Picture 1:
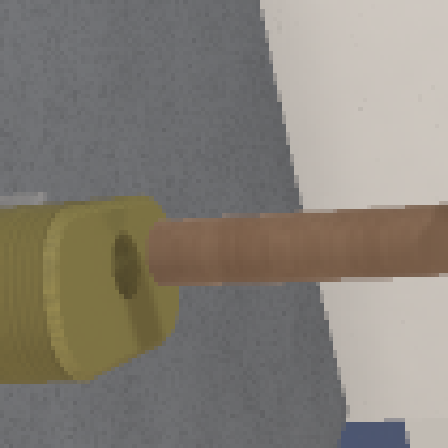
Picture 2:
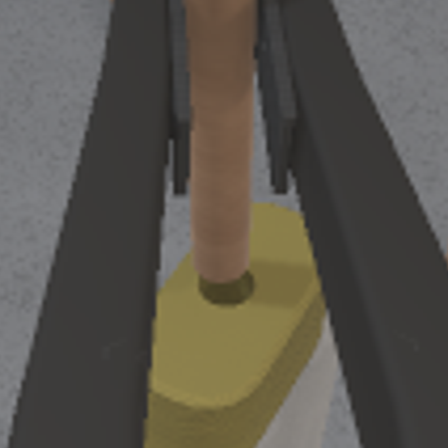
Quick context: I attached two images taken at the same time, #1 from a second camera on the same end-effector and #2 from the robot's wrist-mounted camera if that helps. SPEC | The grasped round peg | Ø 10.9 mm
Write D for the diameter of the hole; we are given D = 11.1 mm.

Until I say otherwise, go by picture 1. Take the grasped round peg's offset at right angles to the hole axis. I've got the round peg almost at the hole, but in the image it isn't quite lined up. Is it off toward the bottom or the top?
top
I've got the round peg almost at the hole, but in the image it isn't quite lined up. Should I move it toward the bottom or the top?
bottom
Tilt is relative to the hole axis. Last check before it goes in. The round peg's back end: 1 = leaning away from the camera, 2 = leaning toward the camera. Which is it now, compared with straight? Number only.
2
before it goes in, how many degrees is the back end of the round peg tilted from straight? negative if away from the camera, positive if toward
+6.1°
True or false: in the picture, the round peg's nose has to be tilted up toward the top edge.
False
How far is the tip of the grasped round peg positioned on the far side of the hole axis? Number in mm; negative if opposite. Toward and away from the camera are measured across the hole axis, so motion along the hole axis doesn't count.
0.1
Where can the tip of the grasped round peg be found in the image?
x=162, y=253
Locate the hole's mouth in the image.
x=126, y=265
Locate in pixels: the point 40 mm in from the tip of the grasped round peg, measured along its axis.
x=396, y=242
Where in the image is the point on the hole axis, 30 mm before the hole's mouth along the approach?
x=300, y=253
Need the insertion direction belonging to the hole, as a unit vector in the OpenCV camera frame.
[-0.99, 0.09, 0.12]
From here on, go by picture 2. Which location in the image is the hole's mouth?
x=226, y=283
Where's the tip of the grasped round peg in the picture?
x=220, y=258
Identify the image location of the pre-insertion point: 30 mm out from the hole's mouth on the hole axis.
x=232, y=179
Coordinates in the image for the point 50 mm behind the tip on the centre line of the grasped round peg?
x=219, y=84
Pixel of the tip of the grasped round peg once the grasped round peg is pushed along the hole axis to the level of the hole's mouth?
x=219, y=279
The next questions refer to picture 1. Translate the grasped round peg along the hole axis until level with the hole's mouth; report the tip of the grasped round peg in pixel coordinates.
x=125, y=255
